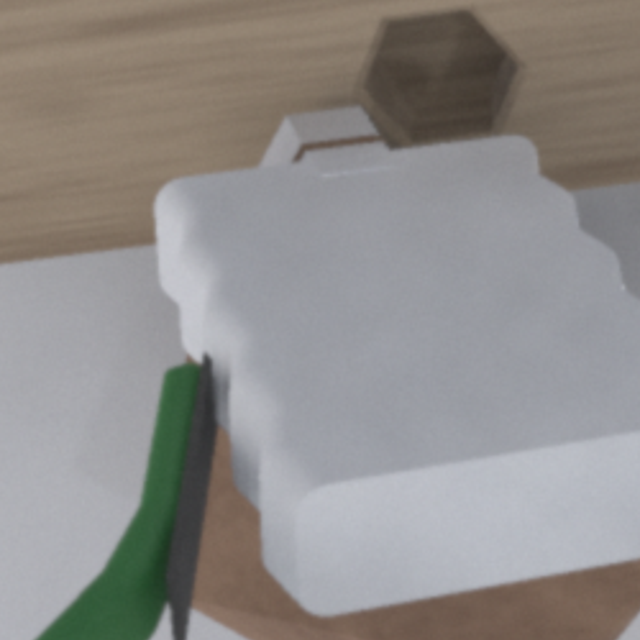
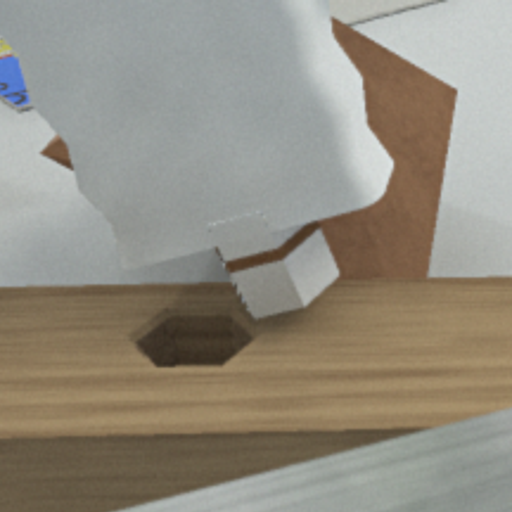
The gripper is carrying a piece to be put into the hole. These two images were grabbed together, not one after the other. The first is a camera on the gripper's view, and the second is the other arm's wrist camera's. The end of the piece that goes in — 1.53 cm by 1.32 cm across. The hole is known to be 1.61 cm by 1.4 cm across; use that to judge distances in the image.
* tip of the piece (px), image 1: (323, 166)
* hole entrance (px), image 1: (440, 81)
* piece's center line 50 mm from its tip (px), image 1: (469, 432)
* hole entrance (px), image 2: (194, 335)
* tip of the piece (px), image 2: (290, 288)
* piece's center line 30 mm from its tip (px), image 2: (191, 76)
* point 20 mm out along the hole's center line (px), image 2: (171, 193)
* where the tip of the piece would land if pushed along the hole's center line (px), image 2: (292, 310)
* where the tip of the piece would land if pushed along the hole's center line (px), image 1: (326, 151)

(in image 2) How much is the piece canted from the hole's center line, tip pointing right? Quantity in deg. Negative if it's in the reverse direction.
18

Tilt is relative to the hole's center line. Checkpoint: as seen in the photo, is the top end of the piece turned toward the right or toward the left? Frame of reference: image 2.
left

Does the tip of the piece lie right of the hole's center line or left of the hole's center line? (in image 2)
right

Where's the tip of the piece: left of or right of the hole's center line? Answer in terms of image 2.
right

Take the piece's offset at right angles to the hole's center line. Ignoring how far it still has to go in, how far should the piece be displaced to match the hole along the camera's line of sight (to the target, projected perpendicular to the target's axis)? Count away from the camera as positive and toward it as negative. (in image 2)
-4.3 mm

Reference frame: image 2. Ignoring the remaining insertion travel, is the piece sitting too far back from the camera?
Yes.

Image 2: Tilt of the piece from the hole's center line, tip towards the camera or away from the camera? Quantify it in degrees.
towards, 4°

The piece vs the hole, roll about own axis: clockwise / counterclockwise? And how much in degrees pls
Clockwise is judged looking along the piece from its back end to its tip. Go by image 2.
clockwise, 10°
